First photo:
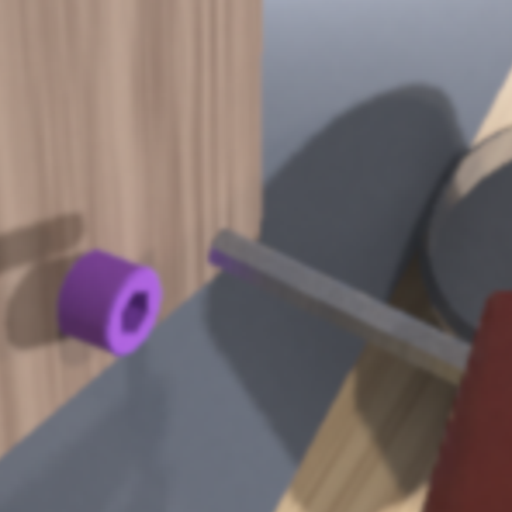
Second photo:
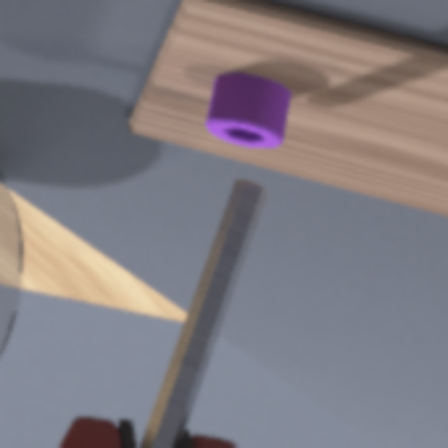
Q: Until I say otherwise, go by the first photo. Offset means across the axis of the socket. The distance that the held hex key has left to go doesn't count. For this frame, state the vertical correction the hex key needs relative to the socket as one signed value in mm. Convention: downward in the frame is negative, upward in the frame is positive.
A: -10.3 mm

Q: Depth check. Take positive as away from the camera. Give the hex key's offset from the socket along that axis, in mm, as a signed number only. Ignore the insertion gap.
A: +6.0

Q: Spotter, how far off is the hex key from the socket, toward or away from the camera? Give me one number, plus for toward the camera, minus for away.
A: -6.0 mm

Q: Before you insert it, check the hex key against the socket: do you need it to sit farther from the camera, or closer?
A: Closer

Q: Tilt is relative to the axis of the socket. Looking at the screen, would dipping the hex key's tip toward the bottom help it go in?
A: Yes

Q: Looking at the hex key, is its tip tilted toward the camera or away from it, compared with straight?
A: toward

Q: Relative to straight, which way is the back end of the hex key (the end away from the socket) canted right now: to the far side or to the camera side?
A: Far side

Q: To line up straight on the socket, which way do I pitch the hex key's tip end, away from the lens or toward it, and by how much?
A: Away from the lens, 8°
